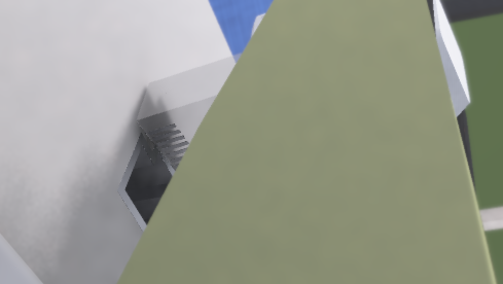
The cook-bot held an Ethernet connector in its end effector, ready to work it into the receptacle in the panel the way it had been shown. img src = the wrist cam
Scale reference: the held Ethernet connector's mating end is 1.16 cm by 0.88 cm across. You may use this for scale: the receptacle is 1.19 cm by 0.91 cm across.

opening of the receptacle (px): (154, 202)
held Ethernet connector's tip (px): (166, 134)
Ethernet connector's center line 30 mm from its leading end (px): (396, 63)
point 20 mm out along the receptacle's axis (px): (319, 175)
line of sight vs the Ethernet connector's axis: 61.4°
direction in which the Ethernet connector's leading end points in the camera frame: [-0.94, 0.30, 0.18]

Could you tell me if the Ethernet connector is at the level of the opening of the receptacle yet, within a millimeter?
yes
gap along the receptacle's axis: 0.9 mm
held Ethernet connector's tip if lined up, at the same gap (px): (162, 201)
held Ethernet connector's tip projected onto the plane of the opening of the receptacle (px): (159, 135)

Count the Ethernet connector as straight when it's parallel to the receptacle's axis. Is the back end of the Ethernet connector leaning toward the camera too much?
Yes

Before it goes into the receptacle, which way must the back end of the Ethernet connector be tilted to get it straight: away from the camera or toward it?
The back end must be tilted 3.6° away from the camera.

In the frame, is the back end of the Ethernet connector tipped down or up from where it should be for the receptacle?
up

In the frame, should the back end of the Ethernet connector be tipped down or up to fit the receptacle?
down

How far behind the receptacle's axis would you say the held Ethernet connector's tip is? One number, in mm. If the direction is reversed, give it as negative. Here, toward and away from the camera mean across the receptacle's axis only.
3.1

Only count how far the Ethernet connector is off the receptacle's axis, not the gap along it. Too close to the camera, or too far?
Too far.

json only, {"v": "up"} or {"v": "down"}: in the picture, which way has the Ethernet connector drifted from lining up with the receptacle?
{"v": "up"}

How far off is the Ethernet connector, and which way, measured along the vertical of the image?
7.7 mm toward the top
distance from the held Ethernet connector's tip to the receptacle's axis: 8.3 mm
